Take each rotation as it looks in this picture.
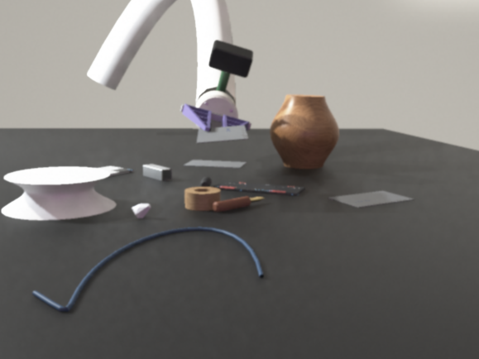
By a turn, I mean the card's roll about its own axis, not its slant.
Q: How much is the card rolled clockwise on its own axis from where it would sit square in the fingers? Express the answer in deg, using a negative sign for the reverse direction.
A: -20

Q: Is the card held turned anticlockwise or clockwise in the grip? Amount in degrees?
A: 20° anticlockwise
